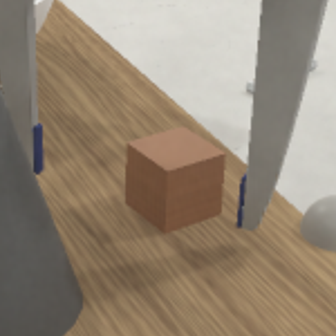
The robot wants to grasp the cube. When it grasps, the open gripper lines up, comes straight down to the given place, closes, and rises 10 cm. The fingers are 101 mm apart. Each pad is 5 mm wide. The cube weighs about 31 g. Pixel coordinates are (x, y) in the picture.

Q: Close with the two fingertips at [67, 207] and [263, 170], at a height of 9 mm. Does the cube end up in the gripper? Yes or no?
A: Yes
